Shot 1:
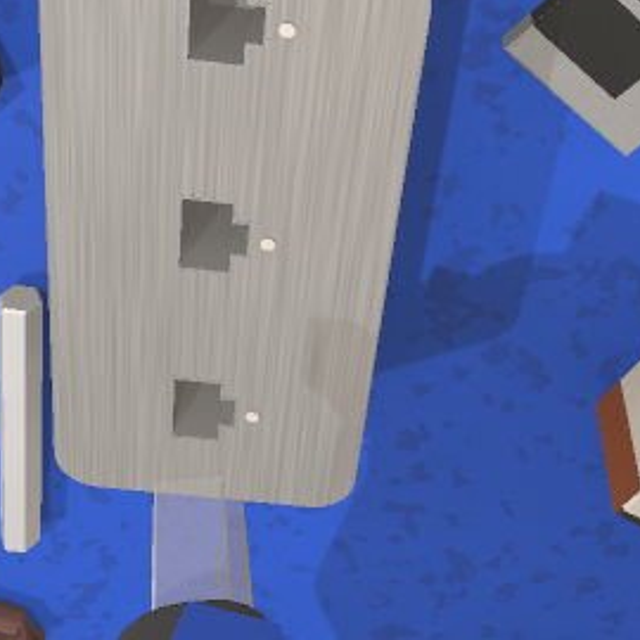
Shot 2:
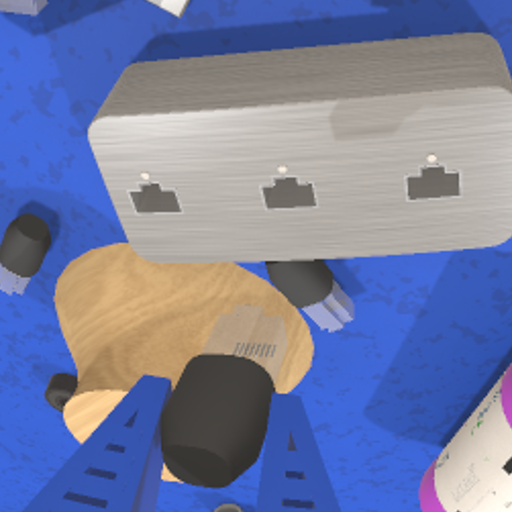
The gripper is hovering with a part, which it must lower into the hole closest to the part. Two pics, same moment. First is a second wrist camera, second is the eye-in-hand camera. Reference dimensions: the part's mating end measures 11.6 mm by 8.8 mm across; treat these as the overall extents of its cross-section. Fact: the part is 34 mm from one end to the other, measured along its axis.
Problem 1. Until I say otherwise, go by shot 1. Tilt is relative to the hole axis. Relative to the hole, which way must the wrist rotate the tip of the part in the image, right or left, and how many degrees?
Right, 12 degrees
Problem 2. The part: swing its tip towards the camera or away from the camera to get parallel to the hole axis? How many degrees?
Towards, 6°
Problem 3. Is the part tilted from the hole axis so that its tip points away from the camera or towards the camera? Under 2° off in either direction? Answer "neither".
Away
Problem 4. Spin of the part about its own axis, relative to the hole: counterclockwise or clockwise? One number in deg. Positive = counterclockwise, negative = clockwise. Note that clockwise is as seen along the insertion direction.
0
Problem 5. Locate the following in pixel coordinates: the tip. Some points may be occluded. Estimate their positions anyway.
[186, 519]
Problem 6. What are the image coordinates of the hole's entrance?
[206, 236]
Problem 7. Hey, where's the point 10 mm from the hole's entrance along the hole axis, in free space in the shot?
[192, 286]
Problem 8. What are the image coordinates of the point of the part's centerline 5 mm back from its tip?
[188, 560]
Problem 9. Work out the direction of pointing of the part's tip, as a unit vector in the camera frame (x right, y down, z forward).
[-0.22, -0.44, 0.87]
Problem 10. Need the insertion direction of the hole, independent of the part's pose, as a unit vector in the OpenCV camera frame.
[0.00, -0.49, 0.87]
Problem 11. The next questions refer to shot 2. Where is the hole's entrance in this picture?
[289, 196]
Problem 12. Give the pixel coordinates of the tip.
[254, 328]
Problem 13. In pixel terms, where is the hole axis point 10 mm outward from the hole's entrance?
[284, 225]
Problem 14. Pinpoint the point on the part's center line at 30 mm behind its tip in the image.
[204, 449]
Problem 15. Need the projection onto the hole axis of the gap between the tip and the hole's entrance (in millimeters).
44.4 mm
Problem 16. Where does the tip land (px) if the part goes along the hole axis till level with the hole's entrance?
[282, 177]
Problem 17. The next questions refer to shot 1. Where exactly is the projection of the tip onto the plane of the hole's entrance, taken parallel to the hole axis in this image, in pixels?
[248, 237]
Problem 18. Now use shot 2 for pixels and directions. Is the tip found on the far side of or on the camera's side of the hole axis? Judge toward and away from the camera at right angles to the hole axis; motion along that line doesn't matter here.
Camera's side
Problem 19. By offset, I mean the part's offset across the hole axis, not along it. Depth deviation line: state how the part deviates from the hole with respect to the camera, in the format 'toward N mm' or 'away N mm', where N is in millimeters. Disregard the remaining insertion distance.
toward 5.3 mm
